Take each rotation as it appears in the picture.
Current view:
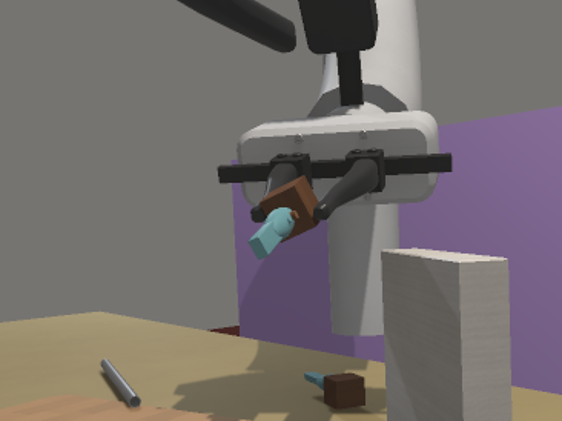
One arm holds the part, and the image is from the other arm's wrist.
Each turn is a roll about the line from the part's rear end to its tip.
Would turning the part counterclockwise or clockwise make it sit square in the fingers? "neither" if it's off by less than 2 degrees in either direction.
Clockwise

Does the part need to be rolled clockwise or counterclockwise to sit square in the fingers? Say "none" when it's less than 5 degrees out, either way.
Clockwise
